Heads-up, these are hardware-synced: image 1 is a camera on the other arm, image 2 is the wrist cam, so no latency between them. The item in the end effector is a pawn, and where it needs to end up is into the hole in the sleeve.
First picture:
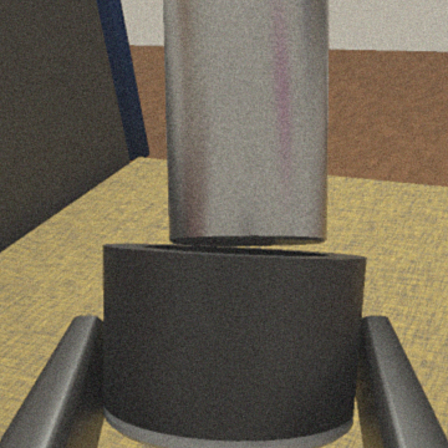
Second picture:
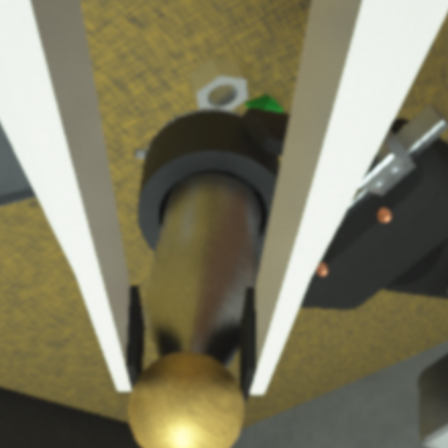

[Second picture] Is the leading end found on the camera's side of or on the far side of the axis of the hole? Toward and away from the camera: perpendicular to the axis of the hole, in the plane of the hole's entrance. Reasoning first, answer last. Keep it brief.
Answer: The second picture: leading end at (213, 212), hole at (213, 216)
The first picture: leading end at (248, 243), hole at (236, 250)
Let g be the gap along the axis, d the offset away from the second picture's camera, and s the offset to the right in the second picture
s ≈ 0.1 mm
In the second picture it looks -1.3 mm out along the axis: 0.56 g + 0.83 d = -1.3
In the first picture it looks 1.3 mm out along the axis: 1.0 g - 0.02 d - 0.03 s = 1.3
Solving: g = 1.3 mm, d = -2.4 mm
Final answer: camera's side

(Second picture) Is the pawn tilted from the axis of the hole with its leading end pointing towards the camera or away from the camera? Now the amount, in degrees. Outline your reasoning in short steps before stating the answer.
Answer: If it were straight, the pawn would be seen about 33° from end-on
It's seen about 34° from end-on
Its back end leans 34 - 33 = 1° away from the camera, so its leading end points towards the camera
Final answer: towards, 1°
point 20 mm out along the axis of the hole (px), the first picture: (241, 125)
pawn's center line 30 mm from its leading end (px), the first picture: (246, 57)
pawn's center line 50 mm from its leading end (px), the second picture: (197, 332)
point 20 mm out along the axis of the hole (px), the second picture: (214, 258)
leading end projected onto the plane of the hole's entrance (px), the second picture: (213, 210)
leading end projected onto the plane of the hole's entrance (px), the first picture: (247, 250)

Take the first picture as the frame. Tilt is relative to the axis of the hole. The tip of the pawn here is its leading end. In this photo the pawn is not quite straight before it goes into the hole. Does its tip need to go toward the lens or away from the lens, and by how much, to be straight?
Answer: Away from the lens, 4°

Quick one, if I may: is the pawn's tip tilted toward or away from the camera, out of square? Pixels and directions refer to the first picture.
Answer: Toward
